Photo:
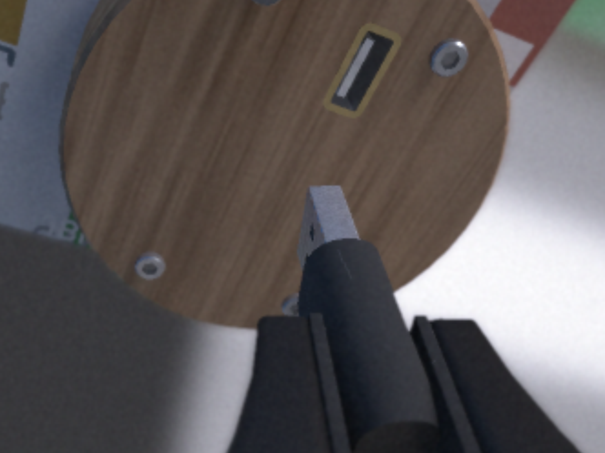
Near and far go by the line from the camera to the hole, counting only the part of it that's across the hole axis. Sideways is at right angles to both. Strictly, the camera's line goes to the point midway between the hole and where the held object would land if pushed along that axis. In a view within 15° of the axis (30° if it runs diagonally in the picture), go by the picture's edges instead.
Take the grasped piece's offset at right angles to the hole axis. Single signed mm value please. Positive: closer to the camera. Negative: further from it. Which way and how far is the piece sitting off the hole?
-5

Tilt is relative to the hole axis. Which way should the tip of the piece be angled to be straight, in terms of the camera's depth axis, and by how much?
Away from the camera, 7°

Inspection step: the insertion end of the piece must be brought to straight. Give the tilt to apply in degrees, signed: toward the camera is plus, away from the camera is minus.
-7°

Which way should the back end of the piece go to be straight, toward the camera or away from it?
Toward the camera, by 7°.

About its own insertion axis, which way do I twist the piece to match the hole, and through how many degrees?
Clockwise, through 20 degrees.

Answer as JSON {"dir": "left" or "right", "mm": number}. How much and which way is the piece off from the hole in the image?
{"dir": "left", "mm": 14}

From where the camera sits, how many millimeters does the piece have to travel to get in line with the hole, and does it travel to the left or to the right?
14 mm, to the right

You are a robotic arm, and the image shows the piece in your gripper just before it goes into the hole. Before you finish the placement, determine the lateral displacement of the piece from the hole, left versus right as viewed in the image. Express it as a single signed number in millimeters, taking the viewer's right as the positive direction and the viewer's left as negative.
-14 mm
